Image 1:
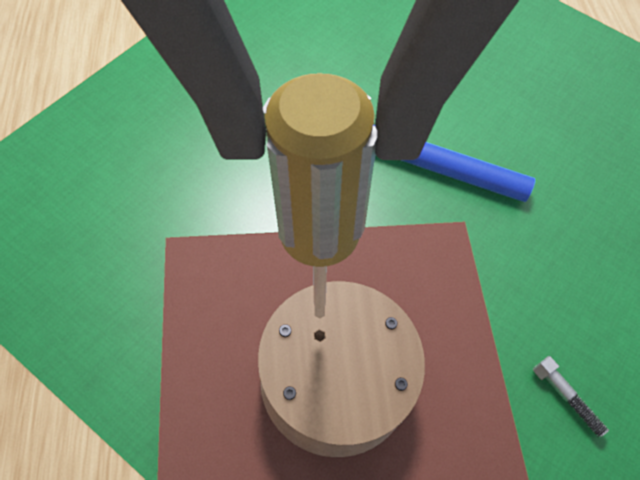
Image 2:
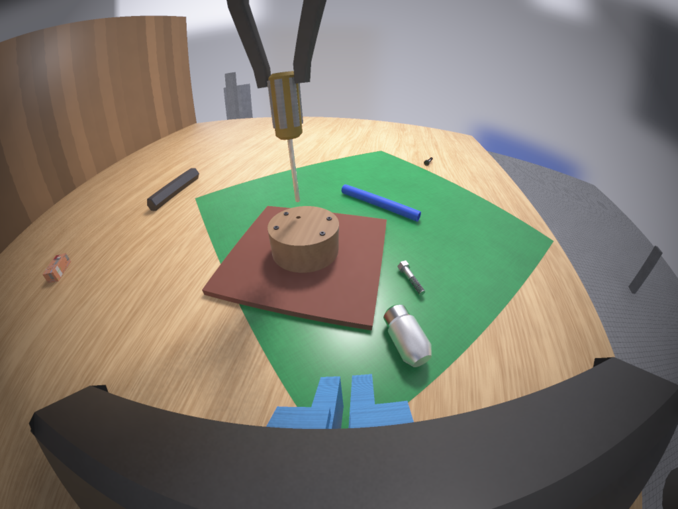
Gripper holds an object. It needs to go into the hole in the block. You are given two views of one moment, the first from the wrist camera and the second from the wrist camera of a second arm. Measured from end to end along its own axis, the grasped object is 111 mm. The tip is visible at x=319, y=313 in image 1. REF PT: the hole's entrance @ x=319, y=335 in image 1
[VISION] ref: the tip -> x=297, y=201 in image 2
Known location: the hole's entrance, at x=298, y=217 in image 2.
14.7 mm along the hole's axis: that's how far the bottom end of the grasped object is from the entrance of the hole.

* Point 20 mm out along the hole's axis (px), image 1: x=323, y=316
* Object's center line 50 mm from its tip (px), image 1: x=319, y=249
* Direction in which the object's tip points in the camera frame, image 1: [0.00, 0.47, 0.88]
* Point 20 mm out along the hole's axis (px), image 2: x=296, y=197
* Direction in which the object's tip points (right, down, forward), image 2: [0.05, 0.78, 0.63]
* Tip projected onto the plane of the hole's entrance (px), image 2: x=299, y=215
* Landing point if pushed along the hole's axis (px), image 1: x=317, y=327

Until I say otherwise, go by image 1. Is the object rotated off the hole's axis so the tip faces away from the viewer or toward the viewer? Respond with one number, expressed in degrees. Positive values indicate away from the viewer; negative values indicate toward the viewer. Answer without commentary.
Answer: 1

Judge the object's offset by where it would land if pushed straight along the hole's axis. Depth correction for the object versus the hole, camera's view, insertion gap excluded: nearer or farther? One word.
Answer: nearer

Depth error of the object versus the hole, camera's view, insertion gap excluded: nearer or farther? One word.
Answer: farther
